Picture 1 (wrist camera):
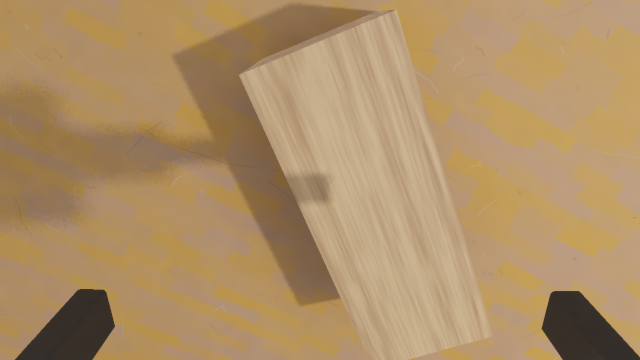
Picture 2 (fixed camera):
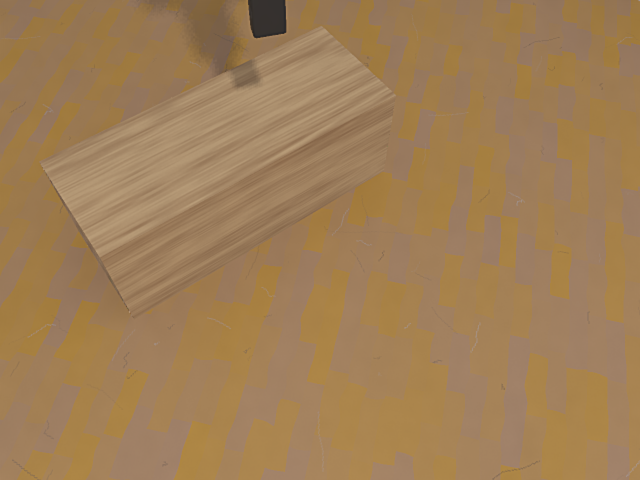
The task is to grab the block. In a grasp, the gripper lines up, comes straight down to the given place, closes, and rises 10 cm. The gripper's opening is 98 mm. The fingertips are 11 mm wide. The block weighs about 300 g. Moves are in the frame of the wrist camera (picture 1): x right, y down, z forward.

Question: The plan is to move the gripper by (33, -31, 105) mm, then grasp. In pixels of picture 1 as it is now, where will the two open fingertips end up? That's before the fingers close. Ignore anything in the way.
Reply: (289, 176) and (491, 176)

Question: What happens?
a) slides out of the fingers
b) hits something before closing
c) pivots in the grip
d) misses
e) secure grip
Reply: e
